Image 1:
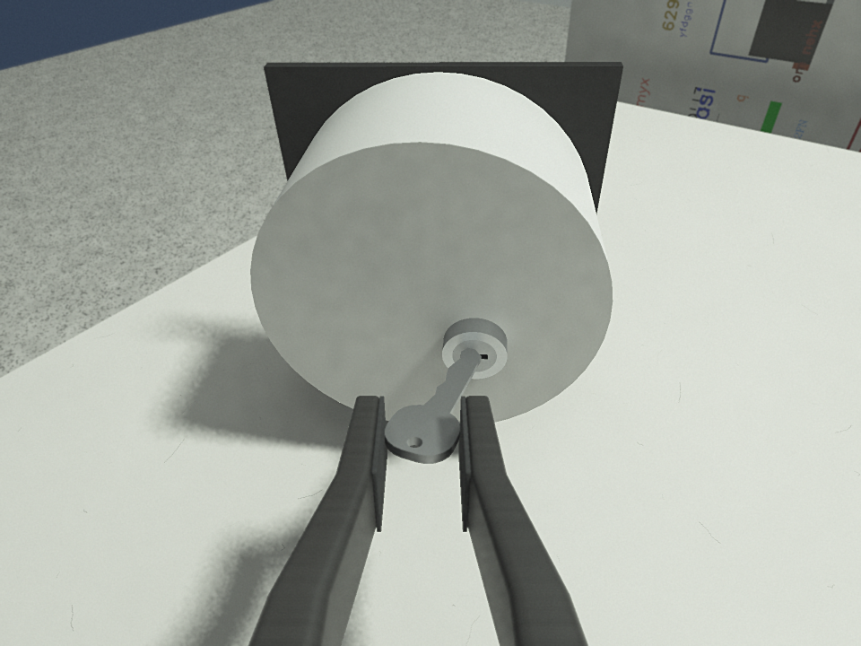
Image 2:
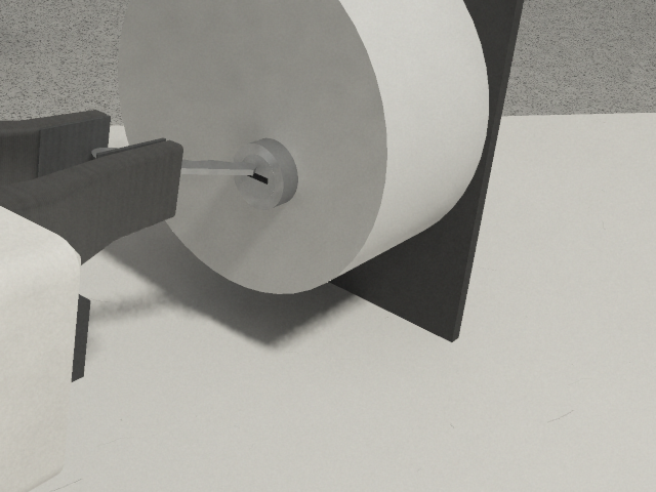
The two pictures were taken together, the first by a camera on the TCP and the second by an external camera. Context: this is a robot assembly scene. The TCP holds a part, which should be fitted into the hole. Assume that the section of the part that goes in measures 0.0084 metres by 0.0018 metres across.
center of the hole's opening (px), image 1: (474, 356)
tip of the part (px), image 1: (471, 351)
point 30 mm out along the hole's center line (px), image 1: (470, 429)
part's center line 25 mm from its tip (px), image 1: (445, 395)
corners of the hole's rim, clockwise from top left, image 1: (461, 353), (488, 354), (487, 359), (460, 358)
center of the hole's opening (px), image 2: (257, 177)
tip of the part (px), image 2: (254, 167)
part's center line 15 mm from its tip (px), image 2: (211, 166)
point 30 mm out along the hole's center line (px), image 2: (185, 204)
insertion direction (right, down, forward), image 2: [0.63, -0.31, 0.71]
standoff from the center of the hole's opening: 0.7 mm
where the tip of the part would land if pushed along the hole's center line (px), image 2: (255, 167)
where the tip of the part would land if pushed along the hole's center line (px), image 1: (471, 349)
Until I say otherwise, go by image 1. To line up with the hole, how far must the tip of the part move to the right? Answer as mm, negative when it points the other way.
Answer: 1.1
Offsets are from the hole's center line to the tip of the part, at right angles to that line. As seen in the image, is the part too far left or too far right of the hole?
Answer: Too far left
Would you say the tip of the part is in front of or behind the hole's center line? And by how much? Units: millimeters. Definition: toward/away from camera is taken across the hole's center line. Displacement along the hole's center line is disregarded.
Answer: 2.9 mm in front
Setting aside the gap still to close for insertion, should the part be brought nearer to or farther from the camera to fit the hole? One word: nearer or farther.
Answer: farther
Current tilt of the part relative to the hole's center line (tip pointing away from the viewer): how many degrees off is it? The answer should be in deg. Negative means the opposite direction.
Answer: 11
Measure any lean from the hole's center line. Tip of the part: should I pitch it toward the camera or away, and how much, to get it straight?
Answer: Toward, 11°
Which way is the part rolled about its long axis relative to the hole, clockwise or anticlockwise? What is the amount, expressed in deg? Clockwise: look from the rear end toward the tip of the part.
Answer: 1° clockwise
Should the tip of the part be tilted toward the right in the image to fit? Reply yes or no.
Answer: no
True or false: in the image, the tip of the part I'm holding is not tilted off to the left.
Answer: True
